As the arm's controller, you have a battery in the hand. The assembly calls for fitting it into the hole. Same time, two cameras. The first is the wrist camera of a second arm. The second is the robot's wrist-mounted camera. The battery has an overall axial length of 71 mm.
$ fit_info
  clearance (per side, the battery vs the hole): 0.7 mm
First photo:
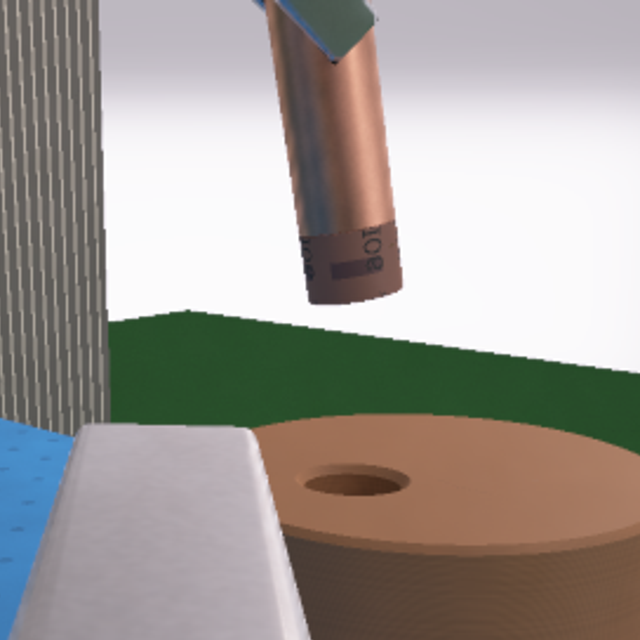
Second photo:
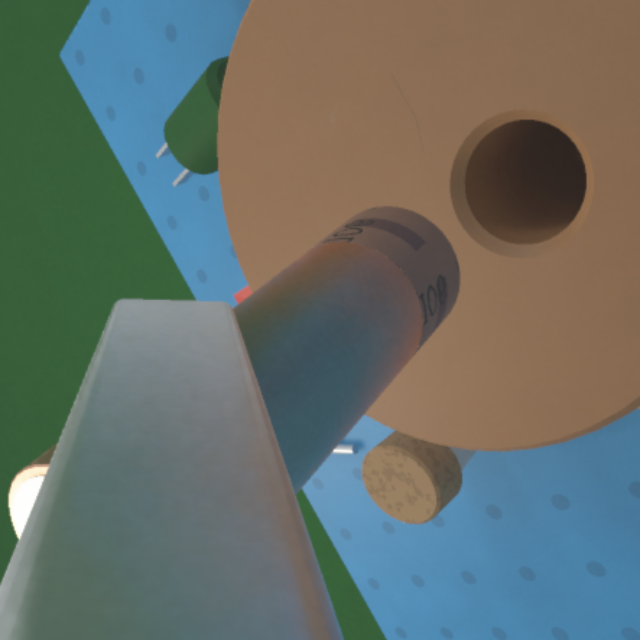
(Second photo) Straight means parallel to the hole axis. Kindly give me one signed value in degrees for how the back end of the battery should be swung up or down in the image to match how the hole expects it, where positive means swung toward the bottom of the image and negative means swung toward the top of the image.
-7°
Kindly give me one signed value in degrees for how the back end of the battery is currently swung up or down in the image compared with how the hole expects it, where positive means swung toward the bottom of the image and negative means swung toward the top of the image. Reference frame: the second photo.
+7°
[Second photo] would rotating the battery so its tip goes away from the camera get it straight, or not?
no
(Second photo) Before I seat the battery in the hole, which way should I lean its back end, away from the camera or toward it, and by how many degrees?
Away from the camera, by 8 degrees.
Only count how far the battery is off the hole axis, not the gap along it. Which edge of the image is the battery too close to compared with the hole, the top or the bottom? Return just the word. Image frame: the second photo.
bottom
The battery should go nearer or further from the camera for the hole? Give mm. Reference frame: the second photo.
Nearer, 0.7 mm.
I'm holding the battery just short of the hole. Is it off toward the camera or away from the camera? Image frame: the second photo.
It's off away from the camera.
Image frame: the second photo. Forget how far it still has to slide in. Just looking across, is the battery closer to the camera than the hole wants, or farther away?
farther away
